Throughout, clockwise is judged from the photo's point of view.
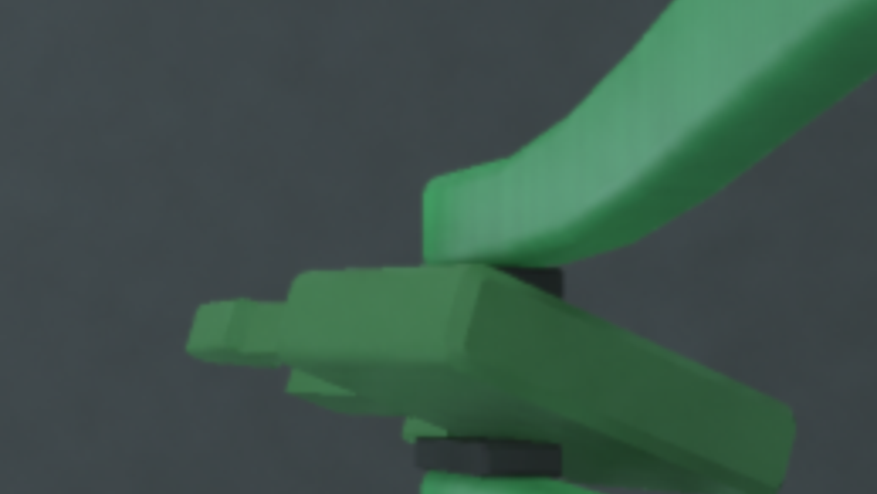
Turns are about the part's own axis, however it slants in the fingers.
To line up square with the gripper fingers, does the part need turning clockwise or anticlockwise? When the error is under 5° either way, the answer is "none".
Anticlockwise
